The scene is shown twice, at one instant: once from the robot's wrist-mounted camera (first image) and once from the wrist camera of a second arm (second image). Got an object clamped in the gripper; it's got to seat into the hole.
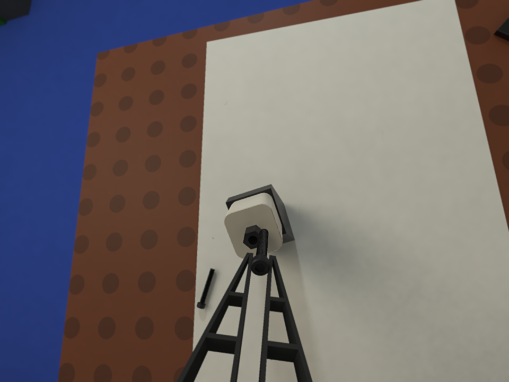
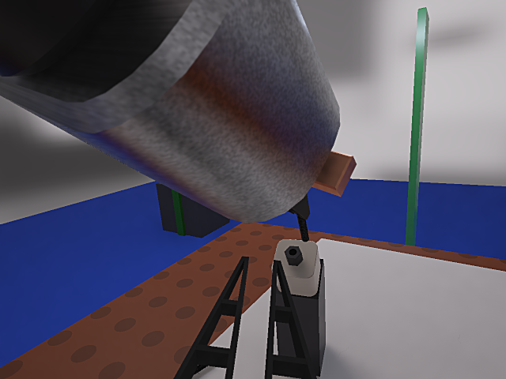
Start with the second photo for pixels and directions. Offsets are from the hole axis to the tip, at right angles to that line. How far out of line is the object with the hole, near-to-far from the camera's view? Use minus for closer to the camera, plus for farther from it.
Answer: +2 mm
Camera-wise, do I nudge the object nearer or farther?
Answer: nearer
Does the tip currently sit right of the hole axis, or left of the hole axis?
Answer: Right
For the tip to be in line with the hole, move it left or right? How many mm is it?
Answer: 10 mm left
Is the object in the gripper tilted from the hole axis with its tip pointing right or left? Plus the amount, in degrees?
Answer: 0°
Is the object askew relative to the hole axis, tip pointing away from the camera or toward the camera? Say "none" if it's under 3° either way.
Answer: none
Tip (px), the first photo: (264, 232)
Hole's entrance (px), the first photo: (252, 240)
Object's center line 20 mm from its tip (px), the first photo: (262, 250)
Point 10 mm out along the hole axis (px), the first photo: (251, 248)
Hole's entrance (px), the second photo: (292, 252)
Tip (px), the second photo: (305, 239)
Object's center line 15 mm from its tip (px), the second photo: (302, 224)
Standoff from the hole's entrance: 8 mm
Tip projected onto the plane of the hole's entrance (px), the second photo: (306, 246)
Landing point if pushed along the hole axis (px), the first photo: (264, 226)
